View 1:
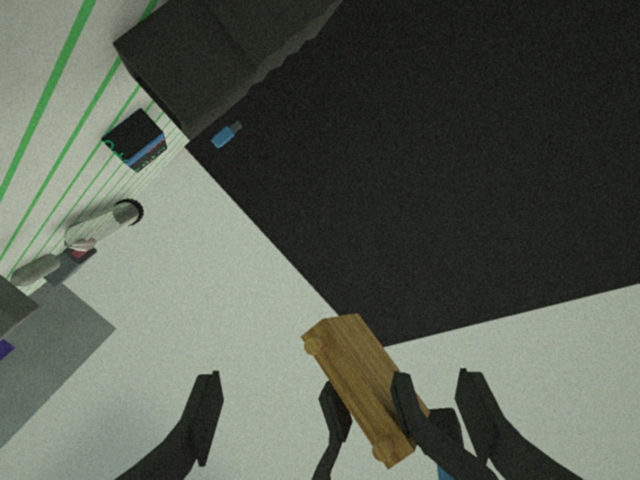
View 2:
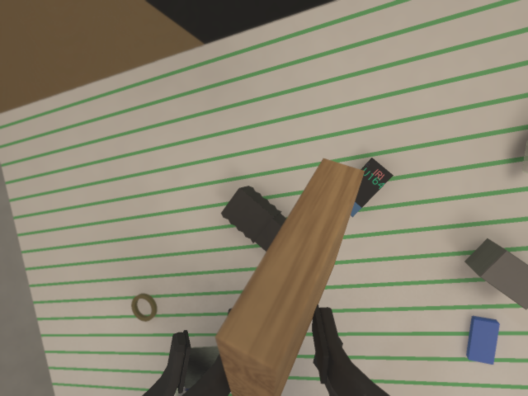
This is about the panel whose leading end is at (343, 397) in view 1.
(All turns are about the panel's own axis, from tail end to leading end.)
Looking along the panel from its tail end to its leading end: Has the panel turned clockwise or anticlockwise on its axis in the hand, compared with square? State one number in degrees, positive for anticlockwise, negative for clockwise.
-27
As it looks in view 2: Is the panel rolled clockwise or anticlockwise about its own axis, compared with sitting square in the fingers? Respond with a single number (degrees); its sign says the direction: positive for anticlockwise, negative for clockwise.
-27
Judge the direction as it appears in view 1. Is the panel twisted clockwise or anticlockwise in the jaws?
Anticlockwise
